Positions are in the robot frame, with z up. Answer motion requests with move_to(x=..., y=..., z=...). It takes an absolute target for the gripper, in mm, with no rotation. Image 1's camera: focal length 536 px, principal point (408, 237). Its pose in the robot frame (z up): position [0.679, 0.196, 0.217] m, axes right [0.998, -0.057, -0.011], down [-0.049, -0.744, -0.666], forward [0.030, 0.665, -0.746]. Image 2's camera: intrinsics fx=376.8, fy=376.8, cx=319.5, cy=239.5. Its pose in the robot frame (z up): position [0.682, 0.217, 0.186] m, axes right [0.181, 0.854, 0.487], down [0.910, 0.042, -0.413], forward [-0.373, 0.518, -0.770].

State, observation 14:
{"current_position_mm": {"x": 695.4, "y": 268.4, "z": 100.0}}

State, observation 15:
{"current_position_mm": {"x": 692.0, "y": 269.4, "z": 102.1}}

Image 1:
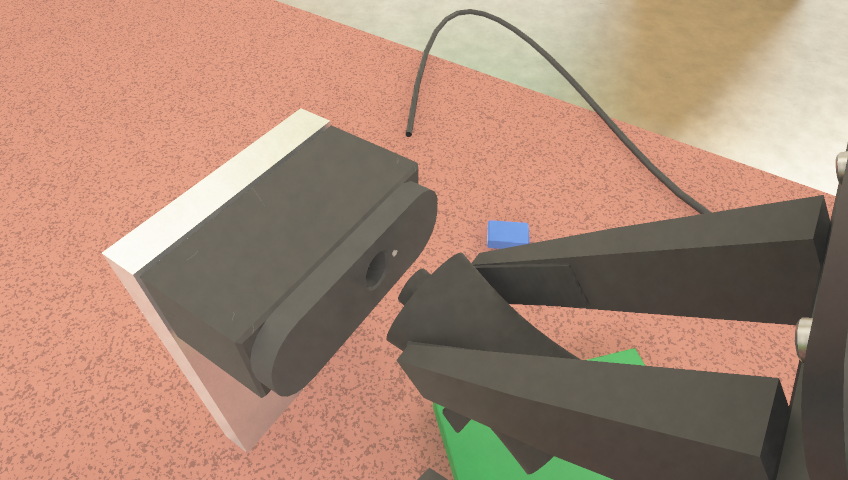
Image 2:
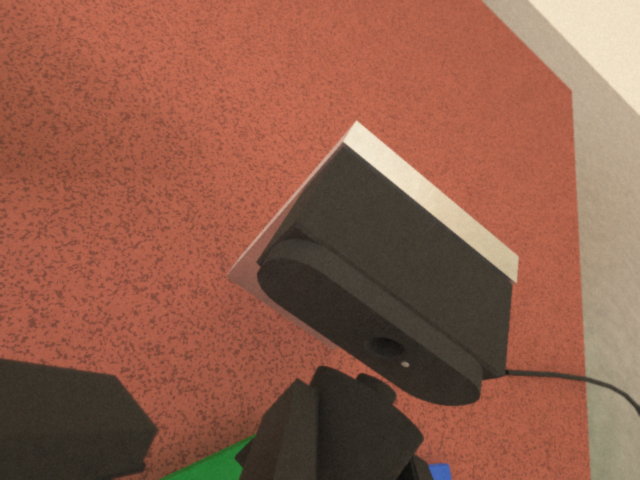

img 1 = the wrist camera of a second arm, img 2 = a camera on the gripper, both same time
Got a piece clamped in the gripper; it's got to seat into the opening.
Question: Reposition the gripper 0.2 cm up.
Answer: move_to(x=692.0, y=269.4, z=104.1)

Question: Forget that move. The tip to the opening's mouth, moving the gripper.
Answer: move_to(x=683.5, y=277.0, z=98.7)

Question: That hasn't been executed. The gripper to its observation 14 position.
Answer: move_to(x=695.4, y=268.4, z=100.0)
